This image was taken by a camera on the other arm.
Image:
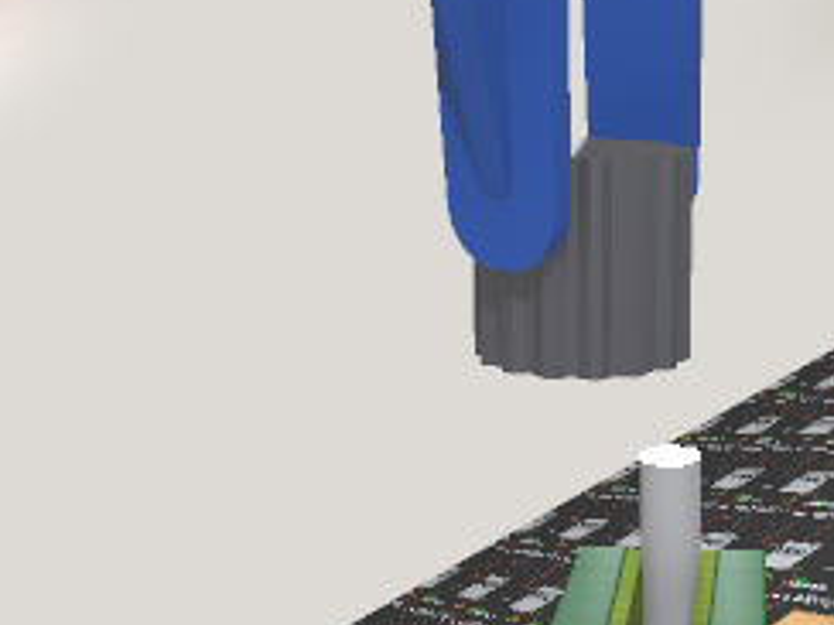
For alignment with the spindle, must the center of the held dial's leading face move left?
no
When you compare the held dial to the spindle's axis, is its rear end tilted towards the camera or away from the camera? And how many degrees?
2° away
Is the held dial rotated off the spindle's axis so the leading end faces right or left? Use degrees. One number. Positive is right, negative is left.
-1
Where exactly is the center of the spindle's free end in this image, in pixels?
(670, 455)
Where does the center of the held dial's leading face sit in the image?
(583, 353)
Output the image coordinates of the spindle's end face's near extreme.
(671, 466)
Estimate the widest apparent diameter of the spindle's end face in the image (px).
61
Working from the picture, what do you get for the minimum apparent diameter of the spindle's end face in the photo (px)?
20
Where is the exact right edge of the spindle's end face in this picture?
(700, 455)
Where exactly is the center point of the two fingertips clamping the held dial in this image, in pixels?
(582, 245)
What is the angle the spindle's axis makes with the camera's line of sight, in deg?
71
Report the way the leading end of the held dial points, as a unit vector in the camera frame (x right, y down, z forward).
[-0.04, 0.96, 0.26]
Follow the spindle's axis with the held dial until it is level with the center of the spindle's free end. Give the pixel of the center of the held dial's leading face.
(586, 465)
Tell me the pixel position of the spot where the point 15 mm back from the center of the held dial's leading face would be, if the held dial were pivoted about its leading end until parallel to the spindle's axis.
(579, 221)
